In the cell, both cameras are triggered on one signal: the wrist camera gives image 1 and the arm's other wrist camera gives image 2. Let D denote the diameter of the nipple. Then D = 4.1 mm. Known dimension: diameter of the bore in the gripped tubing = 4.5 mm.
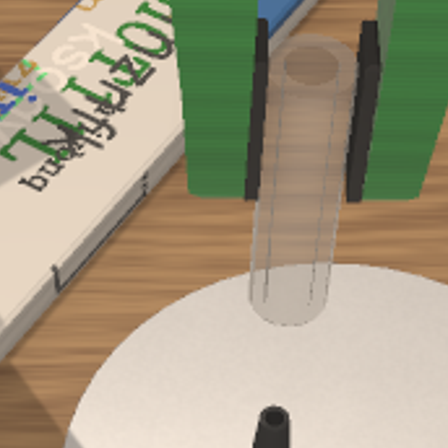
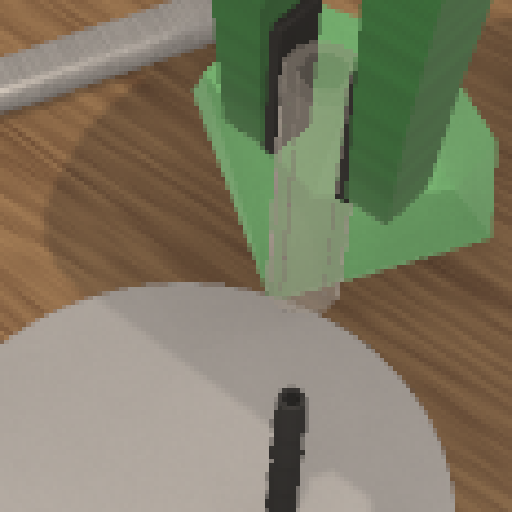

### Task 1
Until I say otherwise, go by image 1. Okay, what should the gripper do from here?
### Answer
It's lined up and straight, so slide it straight on.
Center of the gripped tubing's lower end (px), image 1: [287, 297]
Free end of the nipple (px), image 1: [274, 418]
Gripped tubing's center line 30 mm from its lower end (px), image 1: [311, 70]
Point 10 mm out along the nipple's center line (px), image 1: [280, 362]
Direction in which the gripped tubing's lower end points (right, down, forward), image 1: [-0.01, 0.58, 0.81]
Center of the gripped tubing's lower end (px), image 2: [303, 286]
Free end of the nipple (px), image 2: [291, 398]
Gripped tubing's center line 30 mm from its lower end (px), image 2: [324, 76]
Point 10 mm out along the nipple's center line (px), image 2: [297, 347]
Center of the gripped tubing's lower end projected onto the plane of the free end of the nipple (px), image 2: [291, 398]
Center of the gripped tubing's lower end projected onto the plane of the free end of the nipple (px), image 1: [274, 418]
